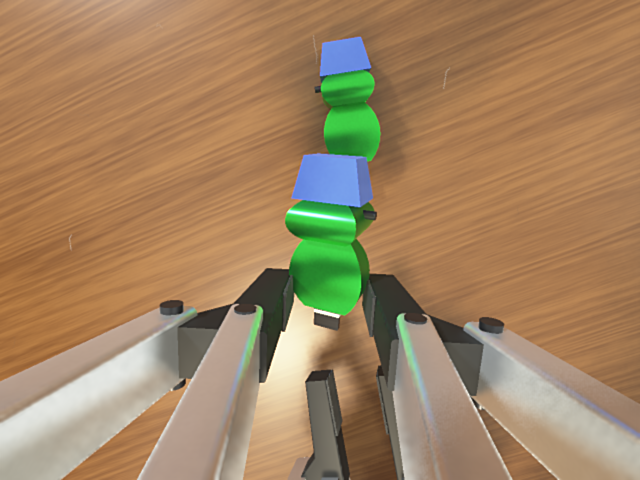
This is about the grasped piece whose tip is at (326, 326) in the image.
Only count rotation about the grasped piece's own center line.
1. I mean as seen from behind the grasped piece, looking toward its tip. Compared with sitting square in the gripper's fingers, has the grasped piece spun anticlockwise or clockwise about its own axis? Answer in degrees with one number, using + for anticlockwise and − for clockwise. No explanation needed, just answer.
-20
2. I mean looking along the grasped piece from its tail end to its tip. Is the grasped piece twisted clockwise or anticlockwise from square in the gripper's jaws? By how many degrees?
clockwise, 20°
